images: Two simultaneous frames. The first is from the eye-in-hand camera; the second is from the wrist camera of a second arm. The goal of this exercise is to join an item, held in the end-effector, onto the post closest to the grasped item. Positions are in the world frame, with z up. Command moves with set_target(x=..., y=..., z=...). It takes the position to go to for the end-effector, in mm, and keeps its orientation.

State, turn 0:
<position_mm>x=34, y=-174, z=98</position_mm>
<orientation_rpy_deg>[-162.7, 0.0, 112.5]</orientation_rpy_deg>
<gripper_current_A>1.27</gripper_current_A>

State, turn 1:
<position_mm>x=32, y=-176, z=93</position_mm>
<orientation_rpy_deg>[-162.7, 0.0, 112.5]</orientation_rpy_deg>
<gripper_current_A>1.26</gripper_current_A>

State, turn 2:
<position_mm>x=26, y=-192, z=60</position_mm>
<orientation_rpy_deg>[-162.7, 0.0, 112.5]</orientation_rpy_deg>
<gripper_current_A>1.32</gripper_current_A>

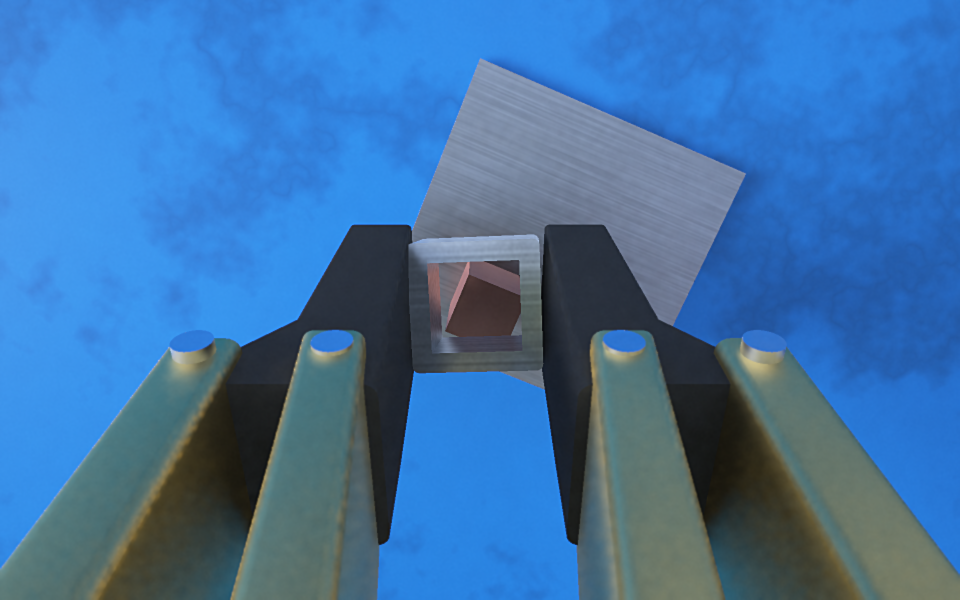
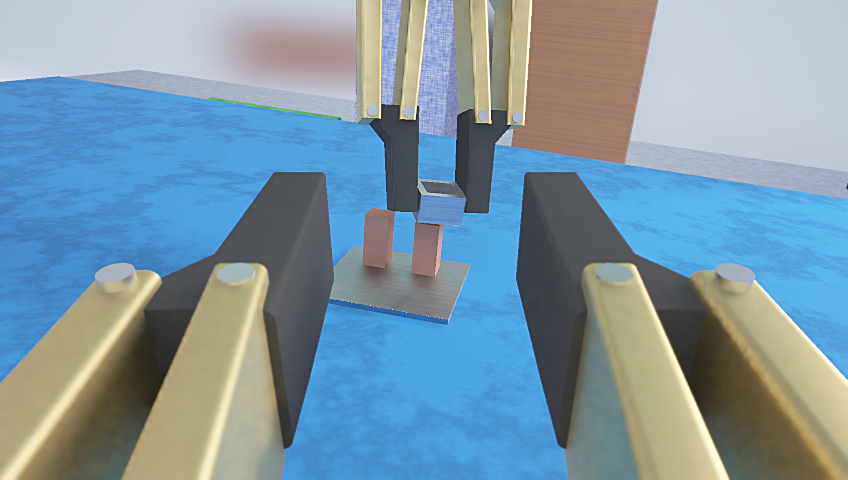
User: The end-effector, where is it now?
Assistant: x=26, y=-192, z=60
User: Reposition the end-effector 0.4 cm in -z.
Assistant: set_target(x=26, y=-192, z=56)
